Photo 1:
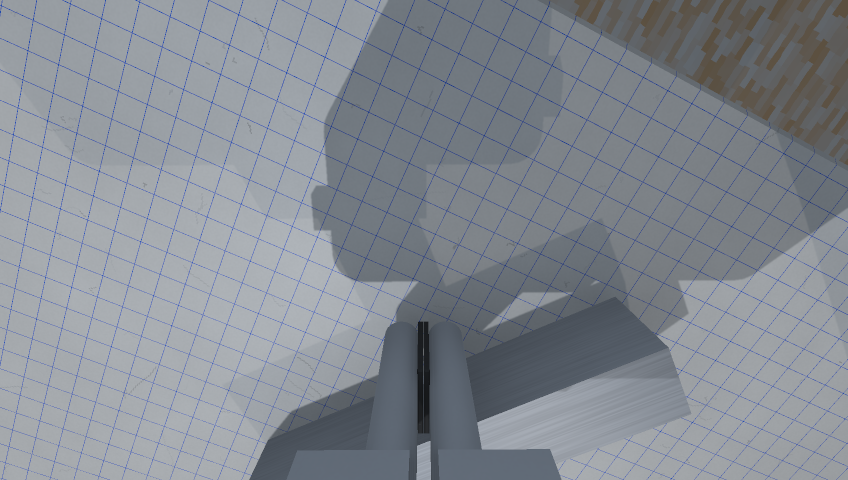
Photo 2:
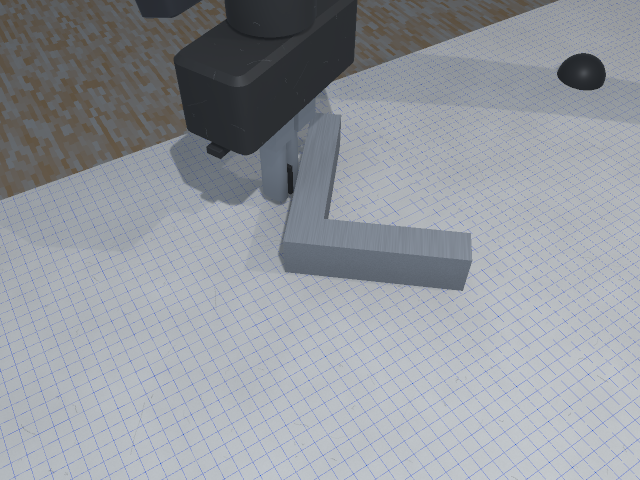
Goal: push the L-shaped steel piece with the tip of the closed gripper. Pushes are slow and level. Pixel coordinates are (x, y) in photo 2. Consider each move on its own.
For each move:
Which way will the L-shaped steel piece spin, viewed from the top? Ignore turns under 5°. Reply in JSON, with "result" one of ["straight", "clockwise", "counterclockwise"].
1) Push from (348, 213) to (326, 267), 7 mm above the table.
{"result": "straight"}
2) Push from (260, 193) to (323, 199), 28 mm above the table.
{"result": "straight"}
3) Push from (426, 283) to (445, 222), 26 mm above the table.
{"result": "counterclockwise"}
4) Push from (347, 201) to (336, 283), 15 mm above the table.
{"result": "straight"}
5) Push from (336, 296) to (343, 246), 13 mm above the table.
{"result": "straight"}
